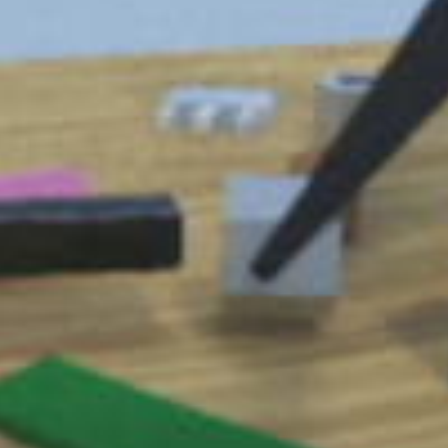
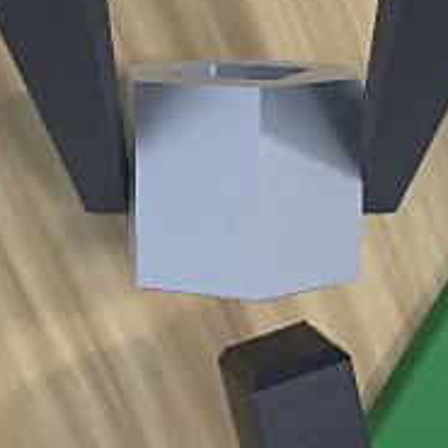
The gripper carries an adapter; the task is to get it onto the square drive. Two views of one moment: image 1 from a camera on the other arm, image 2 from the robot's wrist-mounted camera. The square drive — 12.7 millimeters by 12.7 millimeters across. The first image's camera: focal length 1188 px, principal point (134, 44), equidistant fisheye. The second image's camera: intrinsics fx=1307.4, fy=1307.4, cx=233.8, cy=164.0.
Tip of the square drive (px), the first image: (178, 231)
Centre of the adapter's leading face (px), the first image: (222, 245)
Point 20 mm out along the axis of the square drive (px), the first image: (276, 226)
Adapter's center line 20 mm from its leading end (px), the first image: (320, 248)
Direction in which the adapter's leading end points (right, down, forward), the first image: [-0.99, -0.03, 0.11]
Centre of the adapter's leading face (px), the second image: (241, 267)
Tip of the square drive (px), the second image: (279, 346)
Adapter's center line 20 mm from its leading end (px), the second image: (241, 97)
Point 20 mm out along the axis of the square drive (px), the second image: (242, 185)
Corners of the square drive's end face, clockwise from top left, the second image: (223, 347), (304, 318), (338, 345), (253, 376)
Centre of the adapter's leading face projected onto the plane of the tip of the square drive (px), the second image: (258, 339)
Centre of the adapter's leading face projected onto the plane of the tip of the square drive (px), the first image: (177, 247)
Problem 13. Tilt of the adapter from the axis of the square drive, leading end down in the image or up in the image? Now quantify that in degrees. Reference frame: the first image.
Up, 5 degrees
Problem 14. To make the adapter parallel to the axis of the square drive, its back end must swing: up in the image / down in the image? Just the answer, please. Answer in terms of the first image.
Up
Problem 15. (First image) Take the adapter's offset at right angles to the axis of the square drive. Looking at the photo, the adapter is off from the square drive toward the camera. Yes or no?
No
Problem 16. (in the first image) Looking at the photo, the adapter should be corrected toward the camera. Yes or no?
Yes
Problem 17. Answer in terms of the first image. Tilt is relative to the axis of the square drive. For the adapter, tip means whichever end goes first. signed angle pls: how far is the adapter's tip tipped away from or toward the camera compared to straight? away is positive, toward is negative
+13°
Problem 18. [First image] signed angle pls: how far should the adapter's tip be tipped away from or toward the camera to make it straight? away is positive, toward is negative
-13°
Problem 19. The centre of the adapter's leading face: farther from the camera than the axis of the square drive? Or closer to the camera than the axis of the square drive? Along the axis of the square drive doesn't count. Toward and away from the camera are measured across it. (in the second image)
Farther
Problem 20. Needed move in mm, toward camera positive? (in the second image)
3.5 mm
